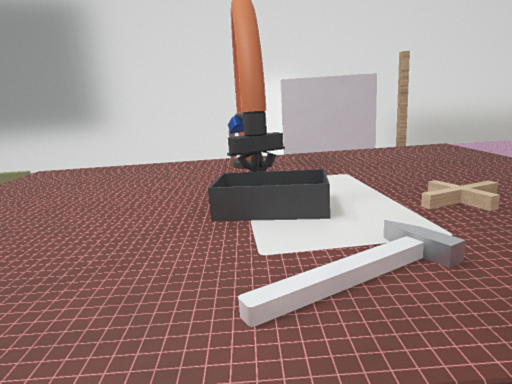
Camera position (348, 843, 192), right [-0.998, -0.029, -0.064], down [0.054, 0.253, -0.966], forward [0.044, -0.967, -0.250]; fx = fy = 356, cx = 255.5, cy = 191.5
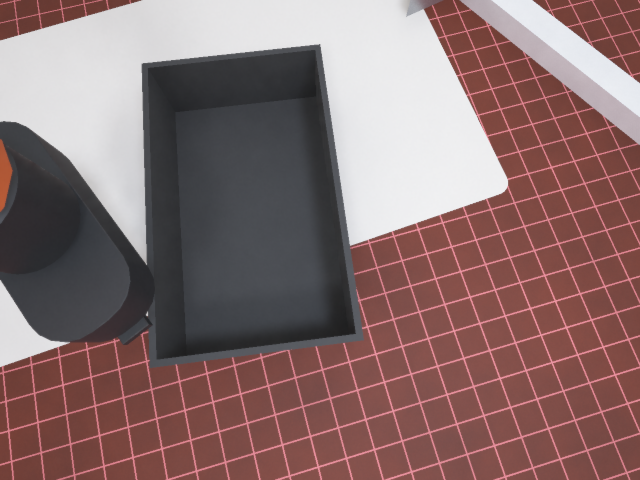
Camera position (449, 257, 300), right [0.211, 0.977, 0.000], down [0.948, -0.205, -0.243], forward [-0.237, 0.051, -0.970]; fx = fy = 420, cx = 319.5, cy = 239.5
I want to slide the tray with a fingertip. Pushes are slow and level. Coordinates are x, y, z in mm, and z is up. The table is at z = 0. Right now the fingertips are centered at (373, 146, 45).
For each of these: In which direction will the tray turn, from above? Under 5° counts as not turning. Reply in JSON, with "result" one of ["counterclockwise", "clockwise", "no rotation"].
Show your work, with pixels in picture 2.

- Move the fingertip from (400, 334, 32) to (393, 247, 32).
Center of mass: (252, 209)
Path: (418, 245) to (286, 261)
Looking along the push, its line passes 43 mm left of the center of mass.
Pushing on the left turns it clockwise.
Answer: {"result": "clockwise"}
